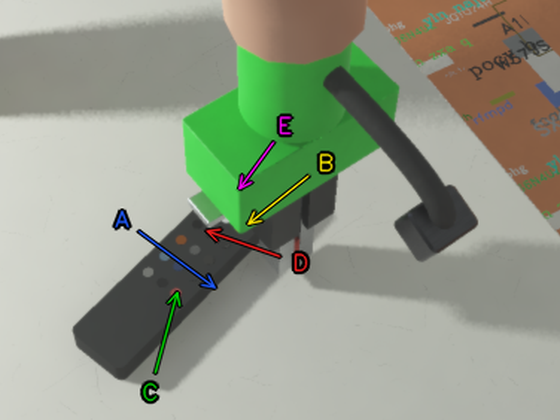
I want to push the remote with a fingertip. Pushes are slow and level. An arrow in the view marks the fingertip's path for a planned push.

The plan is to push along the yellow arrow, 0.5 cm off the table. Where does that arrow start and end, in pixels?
From (308, 176) to (248, 223)

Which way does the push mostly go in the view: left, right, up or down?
left

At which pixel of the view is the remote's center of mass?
(183, 269)

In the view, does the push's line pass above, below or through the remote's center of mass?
Through it

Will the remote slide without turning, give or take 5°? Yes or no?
Yes
